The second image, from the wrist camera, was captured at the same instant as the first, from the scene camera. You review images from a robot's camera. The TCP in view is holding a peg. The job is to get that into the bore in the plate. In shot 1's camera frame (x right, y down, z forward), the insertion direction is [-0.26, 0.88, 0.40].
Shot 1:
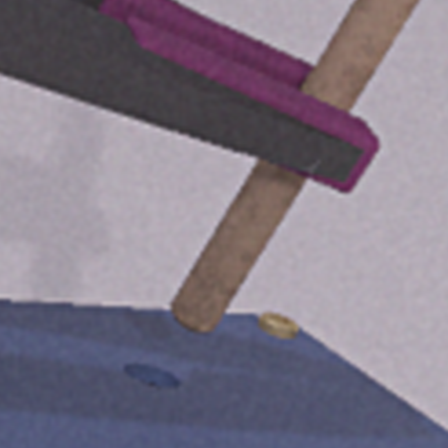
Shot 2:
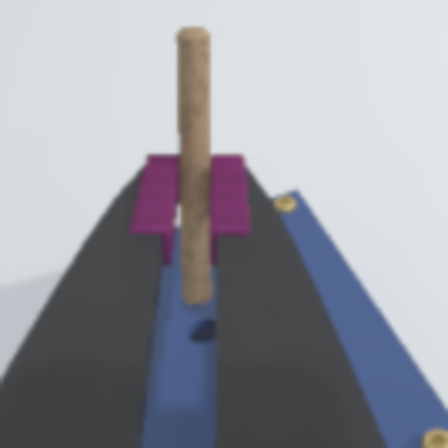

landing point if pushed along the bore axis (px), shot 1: (170, 377)
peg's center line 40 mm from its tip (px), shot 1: (368, 30)
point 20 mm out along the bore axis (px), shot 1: (201, 219)
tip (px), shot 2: (196, 299)
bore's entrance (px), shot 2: (203, 331)
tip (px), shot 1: (188, 323)
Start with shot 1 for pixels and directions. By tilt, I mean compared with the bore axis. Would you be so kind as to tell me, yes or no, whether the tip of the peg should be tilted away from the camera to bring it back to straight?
No
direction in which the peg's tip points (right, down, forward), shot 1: [-0.46, 0.76, 0.46]
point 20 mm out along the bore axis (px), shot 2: (186, 262)
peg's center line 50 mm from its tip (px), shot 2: (193, 69)
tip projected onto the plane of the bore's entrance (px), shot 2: (202, 322)
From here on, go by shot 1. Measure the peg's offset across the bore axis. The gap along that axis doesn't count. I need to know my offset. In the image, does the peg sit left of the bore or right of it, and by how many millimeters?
Right of it, 2.2 mm
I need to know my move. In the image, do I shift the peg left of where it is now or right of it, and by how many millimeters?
Left of it, 2.2 mm
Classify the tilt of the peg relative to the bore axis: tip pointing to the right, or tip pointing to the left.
left
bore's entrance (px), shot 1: (152, 375)
